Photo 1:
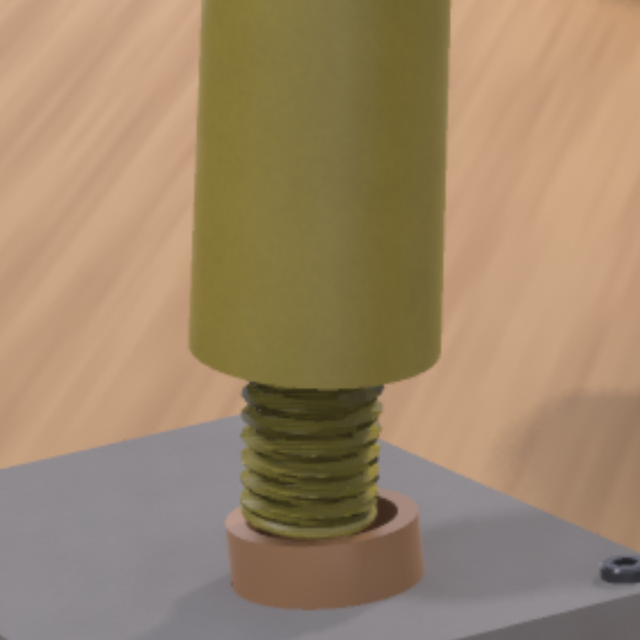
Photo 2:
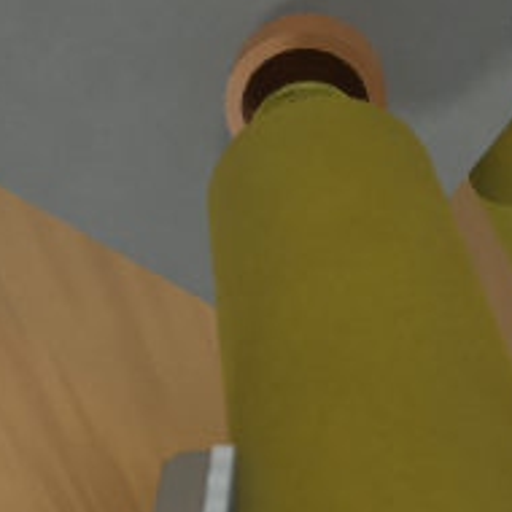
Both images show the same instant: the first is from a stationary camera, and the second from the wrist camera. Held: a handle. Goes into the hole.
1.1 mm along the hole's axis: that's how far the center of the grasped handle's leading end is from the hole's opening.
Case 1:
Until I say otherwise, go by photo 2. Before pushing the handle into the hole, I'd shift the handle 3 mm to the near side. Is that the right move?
Not yet. Swing the handle's tail end 7.9° left, pivoting on its tip. Then make that move, and slide it straight in.
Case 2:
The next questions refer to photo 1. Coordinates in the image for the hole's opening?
[321, 515]
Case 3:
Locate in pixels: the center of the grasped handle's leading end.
[308, 514]
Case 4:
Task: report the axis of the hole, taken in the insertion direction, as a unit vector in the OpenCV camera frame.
[0.14, 0.97, 0.22]
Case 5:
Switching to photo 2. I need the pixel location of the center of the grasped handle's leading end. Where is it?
[305, 132]
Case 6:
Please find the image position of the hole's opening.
[305, 108]
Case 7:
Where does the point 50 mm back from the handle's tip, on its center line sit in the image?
[357, 343]
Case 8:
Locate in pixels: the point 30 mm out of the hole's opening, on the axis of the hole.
[295, 213]
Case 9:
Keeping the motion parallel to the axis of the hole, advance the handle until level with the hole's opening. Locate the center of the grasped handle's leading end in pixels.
[306, 129]
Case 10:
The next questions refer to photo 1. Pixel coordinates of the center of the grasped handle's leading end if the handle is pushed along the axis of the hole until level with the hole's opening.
[308, 524]
